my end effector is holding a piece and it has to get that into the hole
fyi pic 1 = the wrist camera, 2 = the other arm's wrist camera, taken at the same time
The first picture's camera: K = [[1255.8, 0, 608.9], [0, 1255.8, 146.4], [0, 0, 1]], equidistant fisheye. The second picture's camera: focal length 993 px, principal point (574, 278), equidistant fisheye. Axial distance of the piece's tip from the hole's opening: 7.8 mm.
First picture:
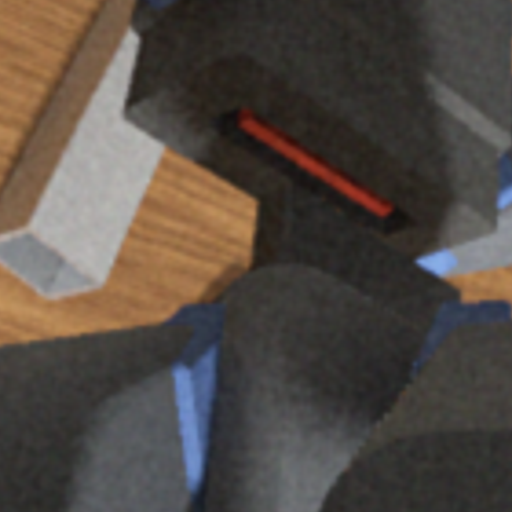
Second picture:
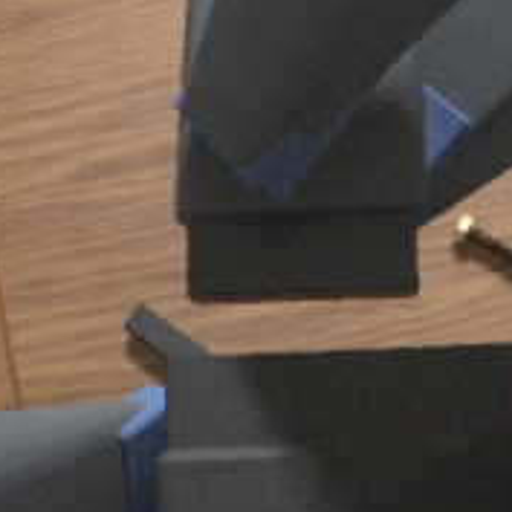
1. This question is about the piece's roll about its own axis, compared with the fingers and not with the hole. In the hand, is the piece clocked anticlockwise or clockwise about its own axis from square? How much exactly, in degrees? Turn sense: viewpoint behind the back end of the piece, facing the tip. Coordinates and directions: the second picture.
anticlockwise, 31°
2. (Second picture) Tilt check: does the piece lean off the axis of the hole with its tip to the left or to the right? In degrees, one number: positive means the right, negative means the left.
0
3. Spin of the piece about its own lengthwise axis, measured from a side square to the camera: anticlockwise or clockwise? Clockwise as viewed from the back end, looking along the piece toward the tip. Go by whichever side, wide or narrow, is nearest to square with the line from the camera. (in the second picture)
clockwise
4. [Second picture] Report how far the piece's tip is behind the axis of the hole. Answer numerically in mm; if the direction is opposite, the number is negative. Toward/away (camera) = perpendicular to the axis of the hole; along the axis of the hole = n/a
-3.6
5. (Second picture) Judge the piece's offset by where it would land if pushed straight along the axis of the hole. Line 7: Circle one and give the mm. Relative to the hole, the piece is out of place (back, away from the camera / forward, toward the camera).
Forward, toward the camera, 3.6 mm
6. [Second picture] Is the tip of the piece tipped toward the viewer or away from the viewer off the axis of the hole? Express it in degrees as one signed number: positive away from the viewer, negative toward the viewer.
+1
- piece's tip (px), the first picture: (365, 247)
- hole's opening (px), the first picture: (317, 176)
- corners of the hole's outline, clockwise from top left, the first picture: (202, 124), (241, 104), (423, 223), (383, 237)
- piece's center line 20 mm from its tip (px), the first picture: (354, 422)
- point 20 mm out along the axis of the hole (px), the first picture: (300, 344)
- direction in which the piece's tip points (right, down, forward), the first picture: [-0.04, -0.82, 0.56]
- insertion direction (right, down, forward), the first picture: [-0.03, -0.83, 0.55]
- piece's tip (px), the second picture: (302, 296)
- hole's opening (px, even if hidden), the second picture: (343, 364)
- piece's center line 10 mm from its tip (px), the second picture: (301, 217)
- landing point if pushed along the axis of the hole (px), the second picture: (305, 360)
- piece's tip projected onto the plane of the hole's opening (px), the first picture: (370, 184)
